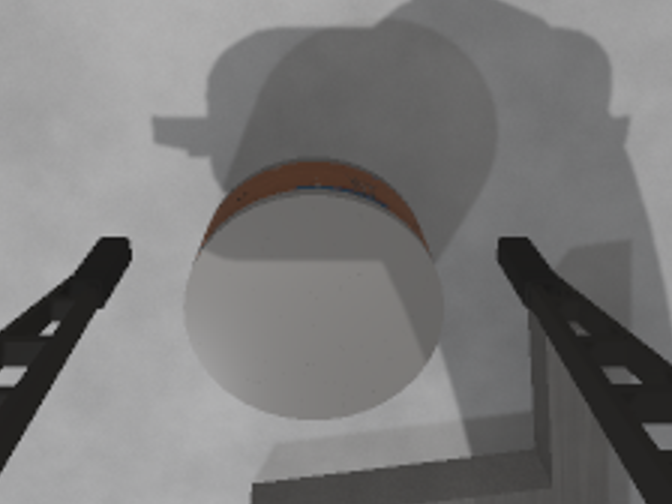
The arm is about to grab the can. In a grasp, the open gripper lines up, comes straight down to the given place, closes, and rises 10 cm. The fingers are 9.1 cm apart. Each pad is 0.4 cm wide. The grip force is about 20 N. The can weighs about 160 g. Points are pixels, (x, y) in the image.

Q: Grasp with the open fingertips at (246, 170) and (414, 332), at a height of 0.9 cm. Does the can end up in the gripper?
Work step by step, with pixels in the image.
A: Way in: clear.
The fingers overlap it by 2.6 cm from their tips.
Width at the pads: 8.2 cm
Once gripped, the pads press on it about 10° from head-on.
Weight: about 160 g
Center of mass: (314, 286), 1.0 cm horizontally from the middle of where it's gripped
The pads can hold that.
Answer: Yes.
